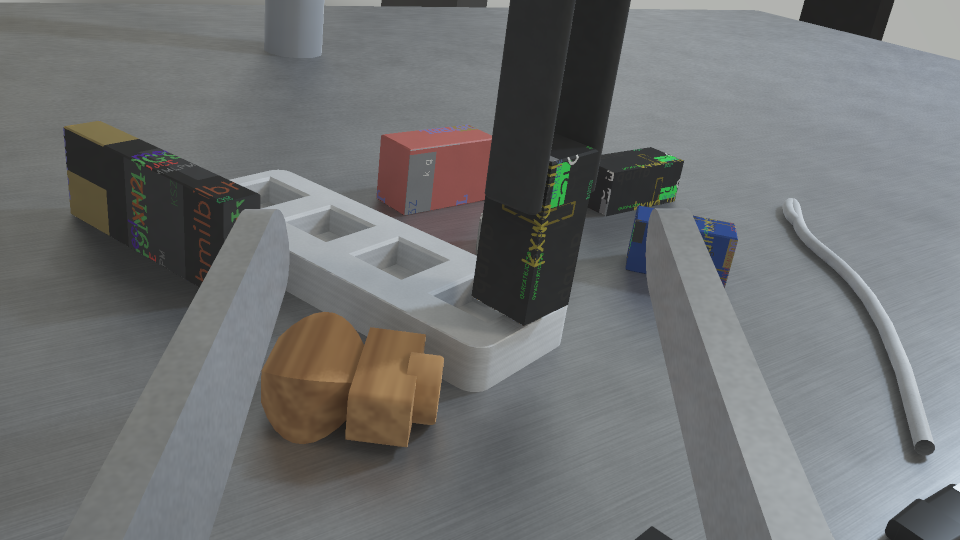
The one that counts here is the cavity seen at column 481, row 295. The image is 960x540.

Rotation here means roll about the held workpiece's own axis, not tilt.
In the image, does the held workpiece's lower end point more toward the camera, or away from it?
Away
